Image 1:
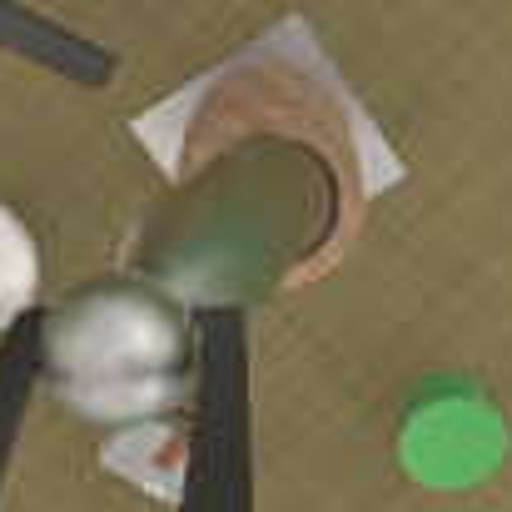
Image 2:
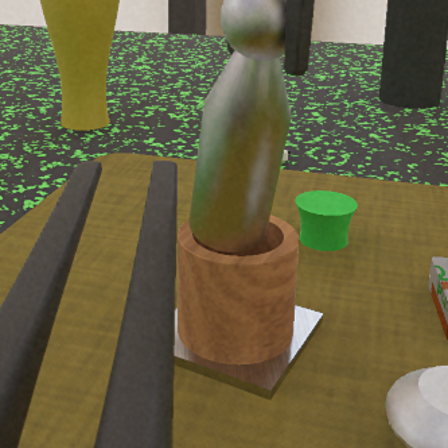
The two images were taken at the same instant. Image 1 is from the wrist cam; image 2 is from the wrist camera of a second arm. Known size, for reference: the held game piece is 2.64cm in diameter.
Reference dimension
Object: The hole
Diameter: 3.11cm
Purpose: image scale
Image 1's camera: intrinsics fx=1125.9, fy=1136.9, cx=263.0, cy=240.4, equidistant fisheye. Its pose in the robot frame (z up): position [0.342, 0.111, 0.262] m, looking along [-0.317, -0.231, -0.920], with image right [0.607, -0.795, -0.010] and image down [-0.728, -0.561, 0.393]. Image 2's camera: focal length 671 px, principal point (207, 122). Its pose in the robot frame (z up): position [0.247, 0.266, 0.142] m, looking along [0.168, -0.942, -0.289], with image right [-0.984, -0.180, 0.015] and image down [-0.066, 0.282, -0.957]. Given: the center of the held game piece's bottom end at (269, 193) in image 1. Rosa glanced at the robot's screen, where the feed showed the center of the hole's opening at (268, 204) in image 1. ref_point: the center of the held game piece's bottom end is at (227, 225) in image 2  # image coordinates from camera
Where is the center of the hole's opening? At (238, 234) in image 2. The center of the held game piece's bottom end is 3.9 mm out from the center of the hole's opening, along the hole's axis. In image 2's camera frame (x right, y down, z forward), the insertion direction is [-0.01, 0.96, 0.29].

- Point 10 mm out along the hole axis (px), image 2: (238, 207)
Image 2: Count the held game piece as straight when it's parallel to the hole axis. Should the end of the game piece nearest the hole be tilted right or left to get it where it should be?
right
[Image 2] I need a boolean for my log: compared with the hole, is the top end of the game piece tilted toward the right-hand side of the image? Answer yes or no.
yes
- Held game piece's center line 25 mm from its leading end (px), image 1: (229, 233)
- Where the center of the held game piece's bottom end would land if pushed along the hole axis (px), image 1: (269, 186)
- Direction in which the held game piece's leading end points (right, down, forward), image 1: [0.30, -0.34, 0.89]
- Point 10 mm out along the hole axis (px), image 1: (267, 222)
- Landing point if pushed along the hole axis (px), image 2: (227, 236)
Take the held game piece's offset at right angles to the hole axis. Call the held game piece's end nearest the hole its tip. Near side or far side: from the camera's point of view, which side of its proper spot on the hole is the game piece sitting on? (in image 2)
Near side
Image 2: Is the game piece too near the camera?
Yes
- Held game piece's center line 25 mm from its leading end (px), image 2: (238, 166)
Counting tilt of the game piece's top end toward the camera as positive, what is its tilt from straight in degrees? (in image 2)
16°
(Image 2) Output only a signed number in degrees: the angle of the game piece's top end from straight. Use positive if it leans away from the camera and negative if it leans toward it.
-16
